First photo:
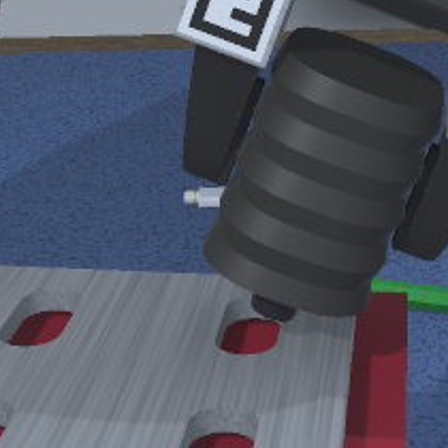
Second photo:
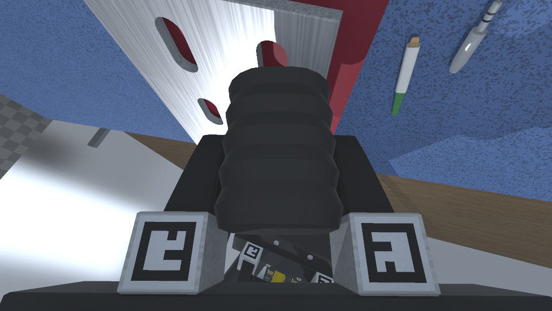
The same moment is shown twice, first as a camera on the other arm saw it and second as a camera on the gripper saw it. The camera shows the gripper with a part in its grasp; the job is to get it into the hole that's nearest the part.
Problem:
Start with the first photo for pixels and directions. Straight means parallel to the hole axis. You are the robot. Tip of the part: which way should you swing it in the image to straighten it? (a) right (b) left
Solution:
a
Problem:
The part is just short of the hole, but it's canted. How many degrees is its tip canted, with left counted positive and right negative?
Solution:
+18°
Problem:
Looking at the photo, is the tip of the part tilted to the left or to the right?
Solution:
To the left.
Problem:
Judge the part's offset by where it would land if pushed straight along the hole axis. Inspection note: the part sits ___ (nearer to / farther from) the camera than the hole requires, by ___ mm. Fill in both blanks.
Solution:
Nearer to, 1.6 mm
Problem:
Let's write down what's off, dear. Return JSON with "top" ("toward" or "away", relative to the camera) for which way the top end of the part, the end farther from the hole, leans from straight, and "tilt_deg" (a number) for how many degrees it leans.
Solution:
{"top": "toward", "tilt_deg": 3}
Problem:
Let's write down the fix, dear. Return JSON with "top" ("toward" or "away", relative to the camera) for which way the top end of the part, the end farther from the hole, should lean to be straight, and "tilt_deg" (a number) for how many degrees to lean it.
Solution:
{"top": "away", "tilt_deg": 3}
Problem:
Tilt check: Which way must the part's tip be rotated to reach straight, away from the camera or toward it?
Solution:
The tip must be rotated 3° toward the camera.
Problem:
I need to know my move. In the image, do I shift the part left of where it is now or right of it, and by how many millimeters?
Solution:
Left of it, 4.7 mm
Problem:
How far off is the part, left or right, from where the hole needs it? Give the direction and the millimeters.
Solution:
4.7 mm right
